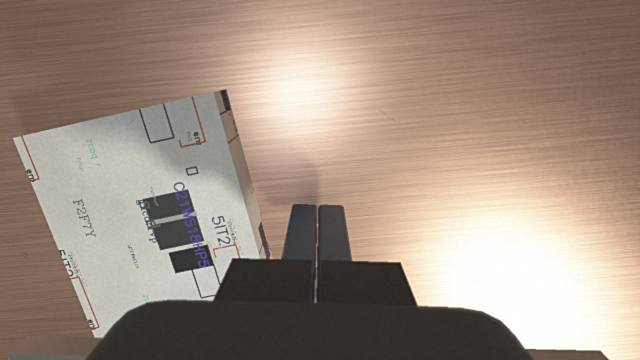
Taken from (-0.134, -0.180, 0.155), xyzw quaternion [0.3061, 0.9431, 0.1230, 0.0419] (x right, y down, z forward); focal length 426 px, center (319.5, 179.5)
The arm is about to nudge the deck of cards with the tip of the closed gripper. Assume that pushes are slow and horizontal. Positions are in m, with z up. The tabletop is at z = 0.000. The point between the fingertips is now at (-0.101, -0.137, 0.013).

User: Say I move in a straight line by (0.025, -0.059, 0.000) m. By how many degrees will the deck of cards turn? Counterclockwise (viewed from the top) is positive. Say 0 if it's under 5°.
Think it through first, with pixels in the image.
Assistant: The push goes from (317, 223) to (152, 130).
In the image, it goes mostly left.
The center of mass is at (167, 238). Projected to the push's height, it's at (163, 243).
The push's line passes above the center of mass.
Pushing left, above the center of mass, turns it counterclockwise.
Answer: 32
